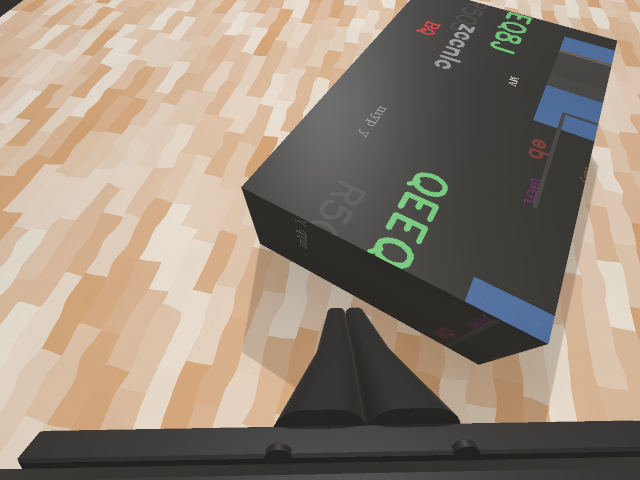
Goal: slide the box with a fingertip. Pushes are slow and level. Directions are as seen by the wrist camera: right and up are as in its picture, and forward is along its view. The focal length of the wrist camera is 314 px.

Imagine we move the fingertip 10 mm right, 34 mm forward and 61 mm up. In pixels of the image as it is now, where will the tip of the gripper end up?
(360, 163)

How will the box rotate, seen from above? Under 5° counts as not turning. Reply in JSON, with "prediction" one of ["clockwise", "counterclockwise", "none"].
{"prediction": "clockwise"}

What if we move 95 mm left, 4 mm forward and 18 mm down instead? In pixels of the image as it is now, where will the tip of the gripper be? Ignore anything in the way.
(79, 362)

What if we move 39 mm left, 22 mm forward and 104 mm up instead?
(246, 52)
